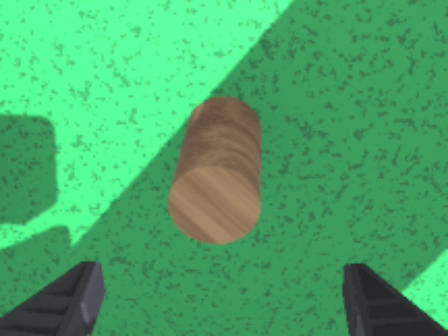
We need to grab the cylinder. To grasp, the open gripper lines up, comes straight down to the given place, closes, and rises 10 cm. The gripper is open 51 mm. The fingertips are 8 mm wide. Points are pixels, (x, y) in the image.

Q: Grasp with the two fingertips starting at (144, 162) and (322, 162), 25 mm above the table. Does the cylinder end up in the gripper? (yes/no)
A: yes
